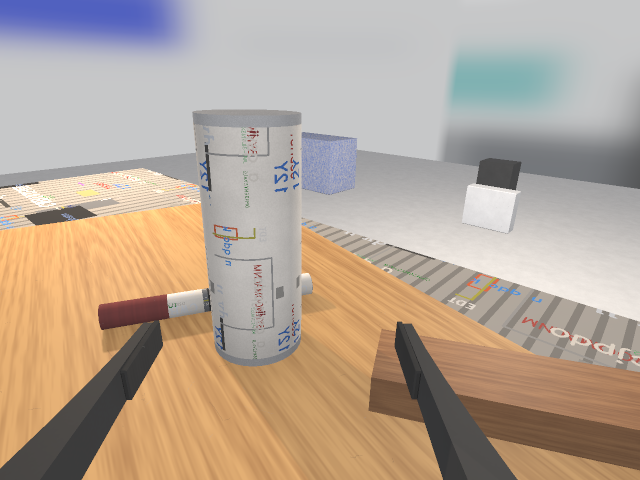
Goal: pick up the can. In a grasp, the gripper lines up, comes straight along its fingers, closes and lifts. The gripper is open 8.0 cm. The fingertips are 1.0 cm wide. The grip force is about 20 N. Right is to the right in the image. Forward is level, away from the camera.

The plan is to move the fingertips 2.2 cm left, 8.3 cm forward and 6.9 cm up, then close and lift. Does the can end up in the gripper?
Yes.
